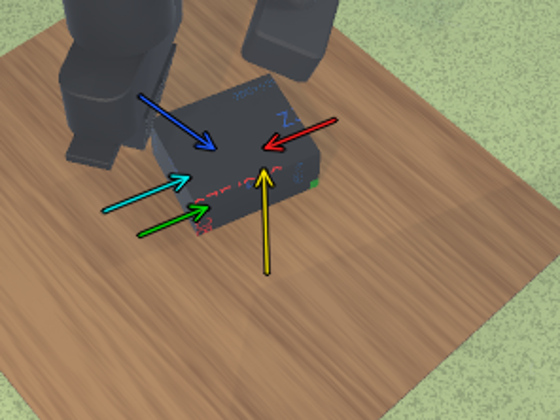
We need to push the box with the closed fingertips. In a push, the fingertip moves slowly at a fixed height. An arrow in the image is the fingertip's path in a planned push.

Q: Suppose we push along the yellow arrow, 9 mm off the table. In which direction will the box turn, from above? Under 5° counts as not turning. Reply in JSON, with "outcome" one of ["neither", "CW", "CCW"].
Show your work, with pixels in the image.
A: The push goes from [267, 273] to [263, 170].
In the image, it goes mostly up.
The center of mass is at [234, 152]. Projected to the push's height, it's at [234, 160].
The push's line passes right of the center of mass.
Pushing up, right of the center of mass, turns it counterclockwise.
Answer: {"outcome": "CCW"}
